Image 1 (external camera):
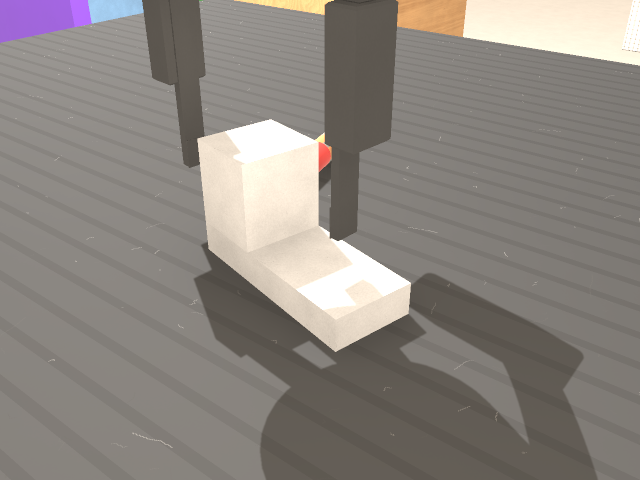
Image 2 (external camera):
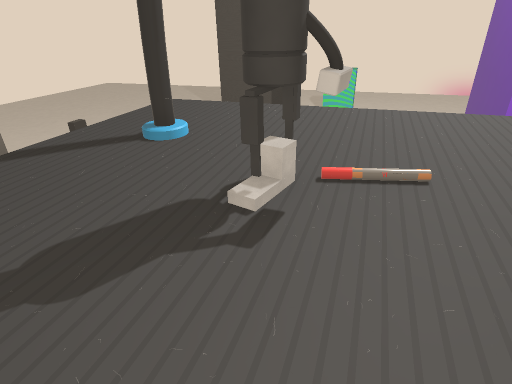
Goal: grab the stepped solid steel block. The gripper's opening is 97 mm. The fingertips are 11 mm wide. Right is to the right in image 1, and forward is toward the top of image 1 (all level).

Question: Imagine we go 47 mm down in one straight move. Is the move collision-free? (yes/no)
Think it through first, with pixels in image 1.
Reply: Path of the gripper's tip: [261, 195] to [266, 280]
Height above the table: 32 mm to -15 mm
After 16 mm, a finger hits the stepped solid steel block at [347, 261].
Answer: no
